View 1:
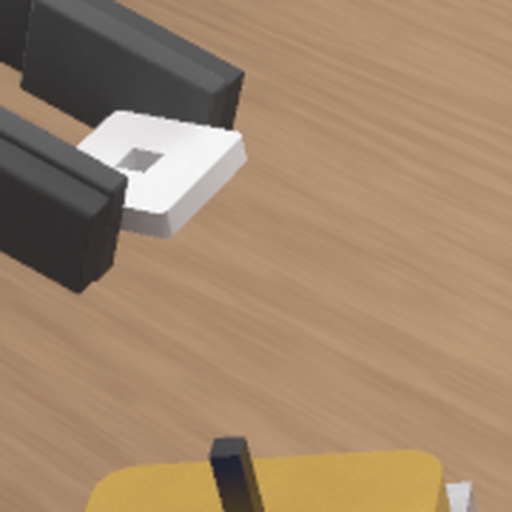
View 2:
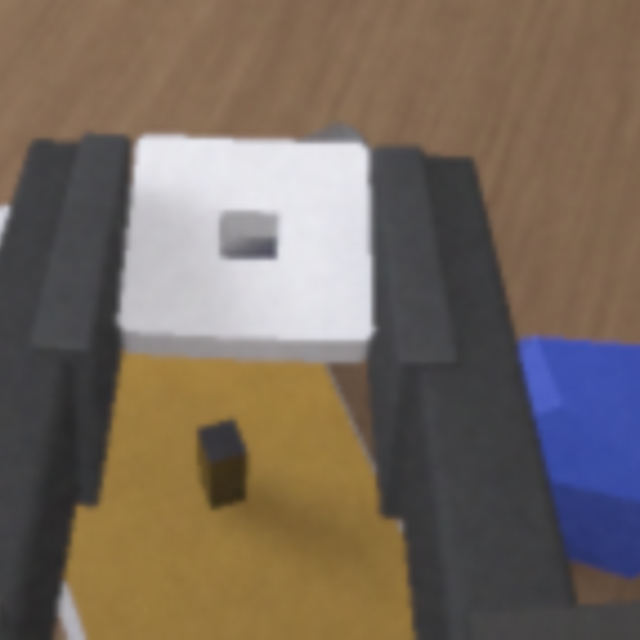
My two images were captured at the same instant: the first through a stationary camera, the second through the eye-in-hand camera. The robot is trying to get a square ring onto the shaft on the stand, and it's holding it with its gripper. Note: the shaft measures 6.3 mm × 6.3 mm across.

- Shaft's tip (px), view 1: (227, 446)
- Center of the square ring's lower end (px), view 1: (145, 187)
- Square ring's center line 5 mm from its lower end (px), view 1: (140, 164)
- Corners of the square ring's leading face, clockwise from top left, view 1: (39, 214), (122, 136), (249, 160), (169, 241)
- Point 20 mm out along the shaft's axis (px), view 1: (205, 364)
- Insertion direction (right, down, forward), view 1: [0.10, 0.79, 0.61]
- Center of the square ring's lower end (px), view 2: (248, 259)
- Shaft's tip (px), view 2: (221, 440)
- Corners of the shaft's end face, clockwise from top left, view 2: (195, 428), (234, 417), (248, 451), (208, 463)
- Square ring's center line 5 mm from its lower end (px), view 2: (249, 238)
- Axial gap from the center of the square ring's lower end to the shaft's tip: 62.7 mm
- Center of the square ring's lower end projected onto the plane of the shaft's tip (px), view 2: (244, 440)
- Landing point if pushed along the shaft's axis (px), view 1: (218, 456)
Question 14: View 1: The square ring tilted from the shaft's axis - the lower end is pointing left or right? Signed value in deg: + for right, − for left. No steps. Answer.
-1.8
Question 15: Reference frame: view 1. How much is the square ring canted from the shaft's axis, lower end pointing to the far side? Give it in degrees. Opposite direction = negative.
+1.9
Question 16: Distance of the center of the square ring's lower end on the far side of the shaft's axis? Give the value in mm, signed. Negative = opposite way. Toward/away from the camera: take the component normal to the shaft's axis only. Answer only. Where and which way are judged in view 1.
-2.7
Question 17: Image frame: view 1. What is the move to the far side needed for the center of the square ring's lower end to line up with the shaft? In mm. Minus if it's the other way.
+2.7
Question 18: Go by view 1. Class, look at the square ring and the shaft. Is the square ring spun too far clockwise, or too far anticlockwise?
clockwise
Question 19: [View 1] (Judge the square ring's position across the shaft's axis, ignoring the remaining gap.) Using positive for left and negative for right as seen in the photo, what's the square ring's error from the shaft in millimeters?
+2.1 mm
